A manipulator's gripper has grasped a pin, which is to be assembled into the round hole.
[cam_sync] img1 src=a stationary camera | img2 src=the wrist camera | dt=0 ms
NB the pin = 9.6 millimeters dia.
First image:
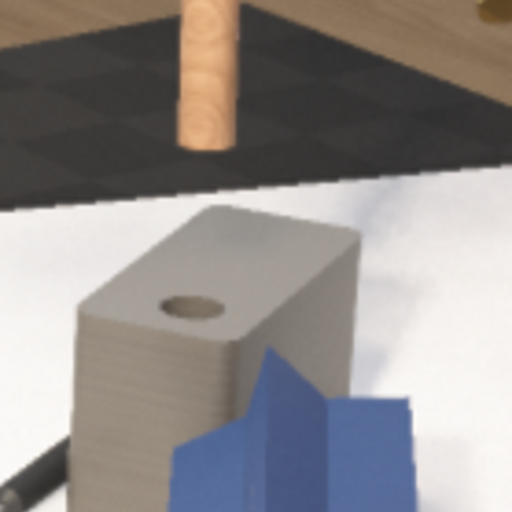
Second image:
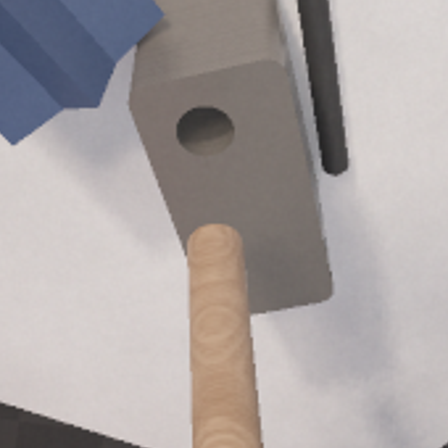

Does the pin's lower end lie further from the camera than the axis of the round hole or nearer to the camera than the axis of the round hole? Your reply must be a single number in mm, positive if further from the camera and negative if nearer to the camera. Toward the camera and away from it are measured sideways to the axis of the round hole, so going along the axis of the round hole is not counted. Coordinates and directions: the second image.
3.8

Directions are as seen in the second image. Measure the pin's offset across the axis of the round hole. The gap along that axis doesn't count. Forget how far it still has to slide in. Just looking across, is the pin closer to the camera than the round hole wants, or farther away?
farther away
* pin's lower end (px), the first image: [206, 141]
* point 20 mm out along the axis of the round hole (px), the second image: [204, 194]
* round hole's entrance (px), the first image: [192, 307]
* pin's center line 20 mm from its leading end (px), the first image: [210, 30]

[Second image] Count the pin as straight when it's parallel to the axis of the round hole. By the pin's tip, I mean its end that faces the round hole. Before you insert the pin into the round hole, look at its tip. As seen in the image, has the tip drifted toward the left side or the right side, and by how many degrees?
The left side, 2 degrees

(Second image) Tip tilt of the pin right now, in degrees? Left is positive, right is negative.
+2°
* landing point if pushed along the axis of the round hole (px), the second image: [214, 148]
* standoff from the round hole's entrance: 29.4 mm
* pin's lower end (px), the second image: [215, 245]
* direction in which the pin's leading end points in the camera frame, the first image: [0.04, 0.94, 0.33]
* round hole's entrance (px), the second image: [205, 131]
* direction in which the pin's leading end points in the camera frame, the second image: [-0.07, -0.70, 0.71]
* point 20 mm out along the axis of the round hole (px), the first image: [198, 200]
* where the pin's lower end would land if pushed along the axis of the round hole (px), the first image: [197, 299]
